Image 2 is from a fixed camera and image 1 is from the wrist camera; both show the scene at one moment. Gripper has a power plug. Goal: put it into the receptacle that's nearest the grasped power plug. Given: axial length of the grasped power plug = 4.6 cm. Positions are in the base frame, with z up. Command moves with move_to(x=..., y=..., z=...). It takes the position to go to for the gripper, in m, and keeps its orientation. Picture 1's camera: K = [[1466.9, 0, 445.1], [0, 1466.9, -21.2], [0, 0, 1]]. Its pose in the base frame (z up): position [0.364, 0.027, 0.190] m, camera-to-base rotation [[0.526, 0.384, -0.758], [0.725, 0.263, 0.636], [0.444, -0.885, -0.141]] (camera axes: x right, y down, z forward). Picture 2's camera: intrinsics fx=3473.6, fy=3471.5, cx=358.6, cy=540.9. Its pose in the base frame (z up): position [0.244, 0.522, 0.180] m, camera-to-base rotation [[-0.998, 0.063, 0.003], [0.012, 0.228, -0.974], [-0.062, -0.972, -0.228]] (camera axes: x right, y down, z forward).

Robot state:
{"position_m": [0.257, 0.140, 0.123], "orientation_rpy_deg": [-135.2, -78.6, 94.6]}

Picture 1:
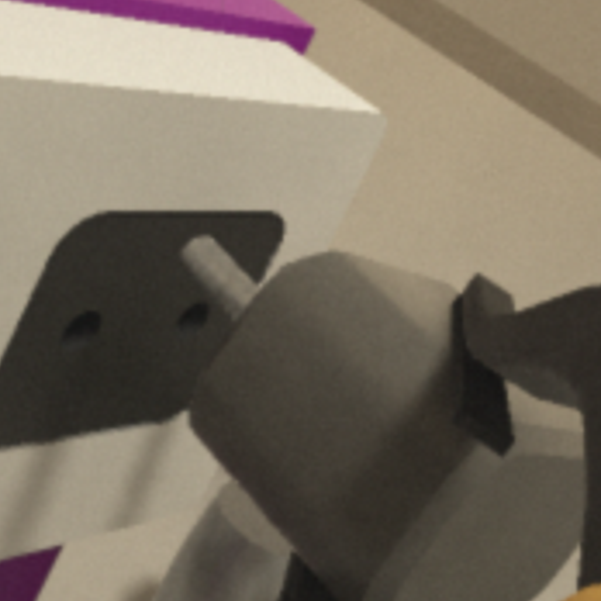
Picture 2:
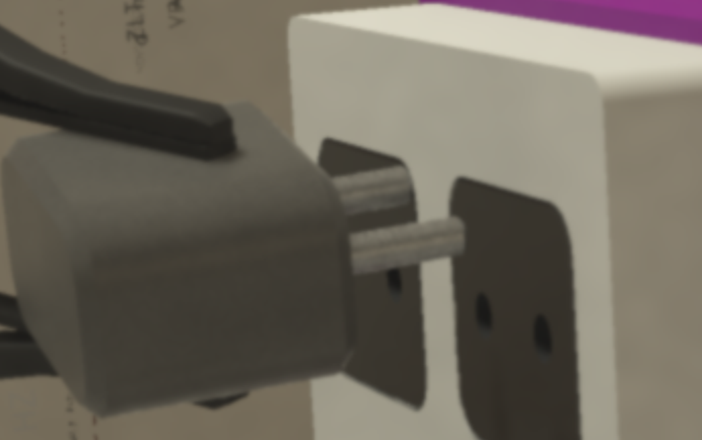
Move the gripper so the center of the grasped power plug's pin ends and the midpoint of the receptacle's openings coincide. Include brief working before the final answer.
Now at [0.257, 0.140, 0.123]
Move by [-0.008, -0.003, -0.015]
x: 0.257 - 0.008 = 0.249
y: 0.140 - 0.003 = 0.137
z: 0.123 - 0.015 = 0.108
Answer: move_to(x=0.249, y=0.137, z=0.108)
